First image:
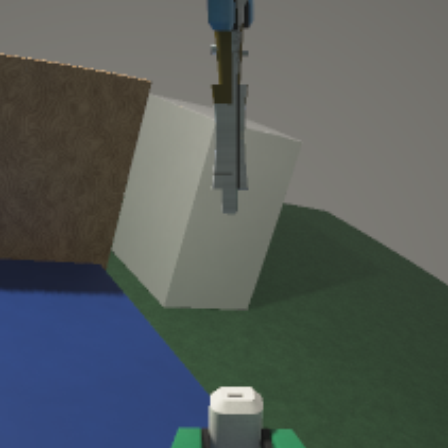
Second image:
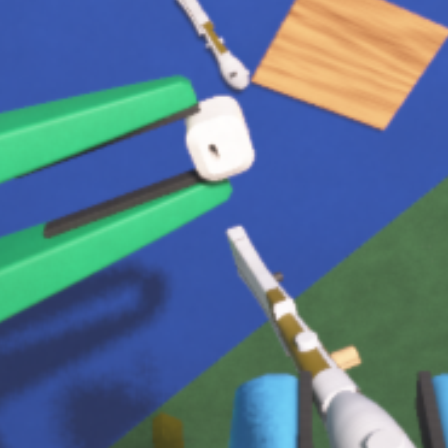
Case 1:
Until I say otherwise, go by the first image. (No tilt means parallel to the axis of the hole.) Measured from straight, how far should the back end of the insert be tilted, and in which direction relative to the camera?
11°, toward the camera
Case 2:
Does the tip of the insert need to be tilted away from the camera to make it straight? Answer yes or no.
yes
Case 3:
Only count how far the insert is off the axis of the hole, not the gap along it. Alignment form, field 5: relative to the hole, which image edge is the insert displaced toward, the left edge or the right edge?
Left edge
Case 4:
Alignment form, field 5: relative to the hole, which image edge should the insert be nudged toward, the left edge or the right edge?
Right edge
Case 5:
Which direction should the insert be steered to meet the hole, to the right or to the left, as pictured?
It should be steered to the right.
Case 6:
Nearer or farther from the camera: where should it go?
nearer
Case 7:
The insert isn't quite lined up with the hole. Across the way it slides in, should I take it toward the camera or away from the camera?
toward
